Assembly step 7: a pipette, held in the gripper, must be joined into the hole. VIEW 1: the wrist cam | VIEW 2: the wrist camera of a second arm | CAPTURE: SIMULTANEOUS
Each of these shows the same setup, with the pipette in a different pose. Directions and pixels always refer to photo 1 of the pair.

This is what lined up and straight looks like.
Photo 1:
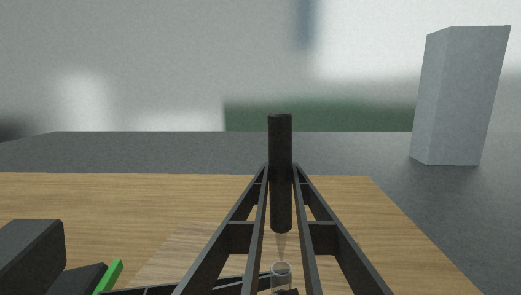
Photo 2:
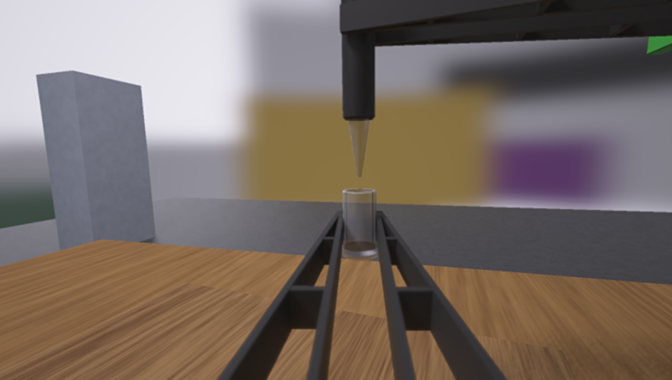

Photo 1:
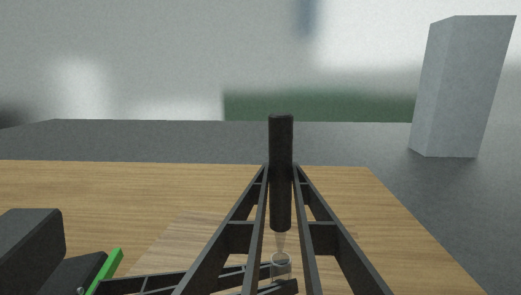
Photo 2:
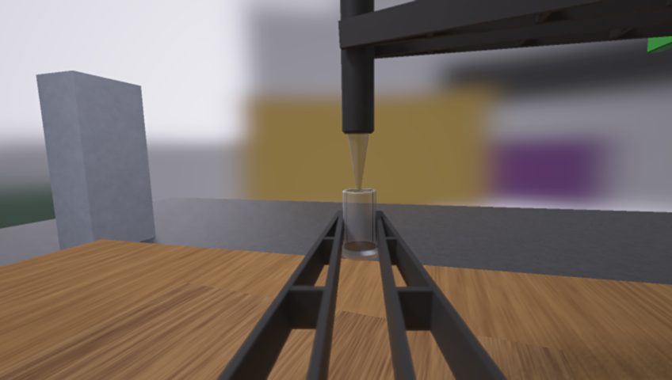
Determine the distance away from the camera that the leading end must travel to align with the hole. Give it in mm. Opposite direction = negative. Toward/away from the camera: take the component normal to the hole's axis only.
-0.2
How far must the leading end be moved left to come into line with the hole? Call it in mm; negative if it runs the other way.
-0.4

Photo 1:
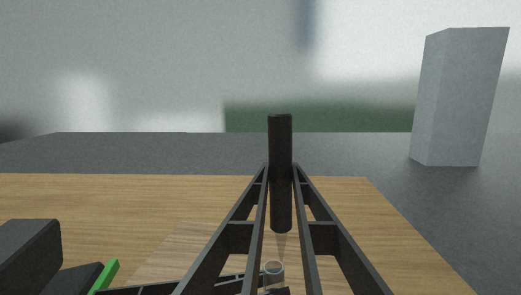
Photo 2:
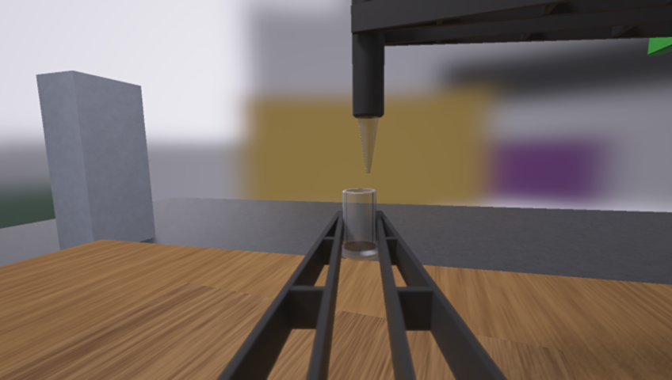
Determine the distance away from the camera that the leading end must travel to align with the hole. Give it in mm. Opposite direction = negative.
2.6
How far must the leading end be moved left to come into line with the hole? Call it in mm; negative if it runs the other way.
4.7

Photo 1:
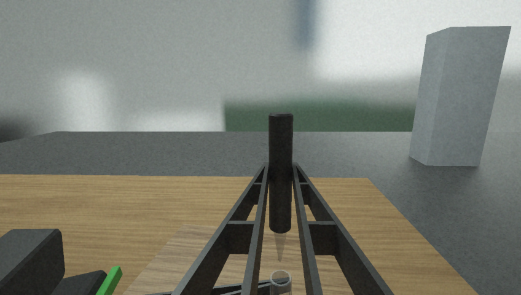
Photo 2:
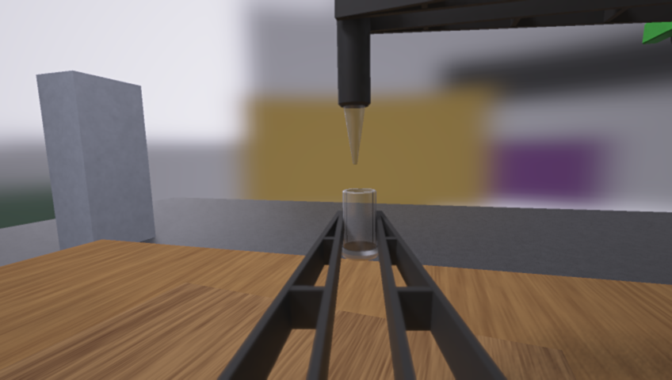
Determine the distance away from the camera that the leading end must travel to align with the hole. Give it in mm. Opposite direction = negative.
-1.6
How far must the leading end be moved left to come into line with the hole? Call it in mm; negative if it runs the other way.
-0.3
